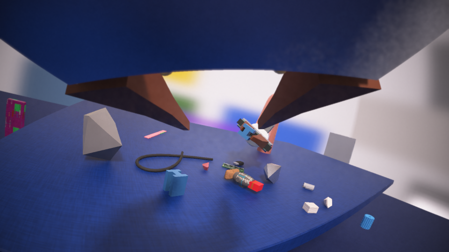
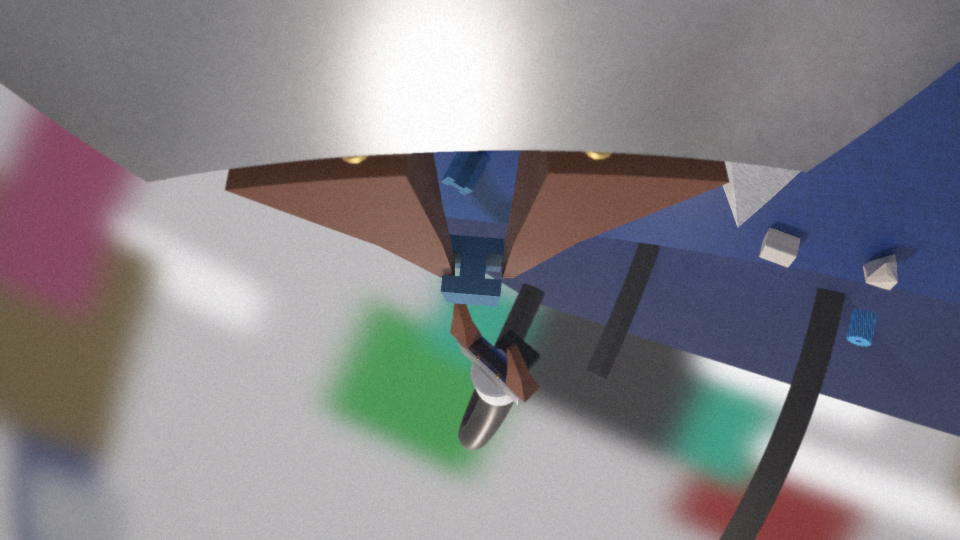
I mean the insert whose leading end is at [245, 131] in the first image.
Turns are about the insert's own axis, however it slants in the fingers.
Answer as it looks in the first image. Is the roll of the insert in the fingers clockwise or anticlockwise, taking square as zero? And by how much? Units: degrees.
6° anticlockwise
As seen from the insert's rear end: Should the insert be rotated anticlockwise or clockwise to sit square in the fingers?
anticlockwise
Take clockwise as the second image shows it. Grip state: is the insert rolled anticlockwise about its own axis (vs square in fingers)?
no
